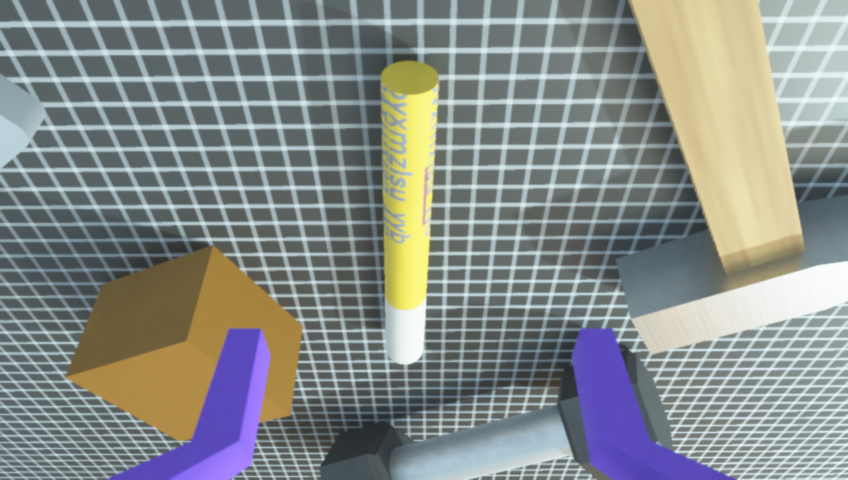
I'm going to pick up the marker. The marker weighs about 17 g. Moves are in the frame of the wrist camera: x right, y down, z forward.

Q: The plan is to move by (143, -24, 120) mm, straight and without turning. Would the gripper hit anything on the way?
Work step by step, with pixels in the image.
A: Path of the gripper's tip: (421, 342) to (793, 230)
Height above the table: 90 mm to -7 mm
After 121 mm, a finger hits the hammer at (820, 265).
Answer: Yes
